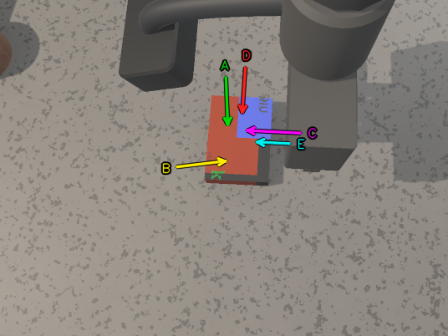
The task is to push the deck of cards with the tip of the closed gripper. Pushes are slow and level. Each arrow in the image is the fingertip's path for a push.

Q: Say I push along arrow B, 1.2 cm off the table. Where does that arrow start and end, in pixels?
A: From (177, 166) to (225, 161)

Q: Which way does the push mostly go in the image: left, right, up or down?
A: right

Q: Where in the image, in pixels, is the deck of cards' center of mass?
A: (239, 140)

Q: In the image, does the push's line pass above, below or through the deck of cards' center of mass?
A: Below it

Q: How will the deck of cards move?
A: It slides, and turns counterclockwise by about 10° (seen from above).
